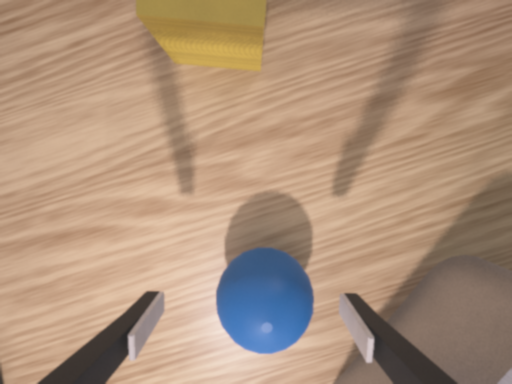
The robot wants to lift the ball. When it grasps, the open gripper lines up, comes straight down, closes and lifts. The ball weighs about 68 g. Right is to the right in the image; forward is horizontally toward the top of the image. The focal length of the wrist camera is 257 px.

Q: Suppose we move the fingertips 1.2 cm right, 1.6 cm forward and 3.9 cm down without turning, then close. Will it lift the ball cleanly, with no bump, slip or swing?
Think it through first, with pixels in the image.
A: Open fingertips: [203, 244] and [338, 245]
Their height above the table: 2.3 cm
Way in: clear.
The fingers overlap it by 2.2 cm from their tips.
They meet a corner or a slope.
That's too steep for friction to hold.
Answer: No

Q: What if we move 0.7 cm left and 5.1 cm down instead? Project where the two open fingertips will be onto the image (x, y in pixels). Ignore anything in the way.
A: [180, 261] and [304, 262]

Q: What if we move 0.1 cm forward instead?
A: [163, 298] and [338, 300]

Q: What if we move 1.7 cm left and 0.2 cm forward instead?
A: [130, 298] and [305, 300]

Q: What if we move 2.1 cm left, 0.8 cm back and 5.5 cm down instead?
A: [162, 270] and [284, 272]

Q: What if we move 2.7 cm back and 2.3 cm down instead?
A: [180, 323] and [324, 325]

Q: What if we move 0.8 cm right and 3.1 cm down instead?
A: [194, 273] and [334, 275]

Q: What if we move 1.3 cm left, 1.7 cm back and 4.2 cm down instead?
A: [168, 292] and [298, 293]

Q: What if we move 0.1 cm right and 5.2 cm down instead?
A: [191, 261] and [315, 262]
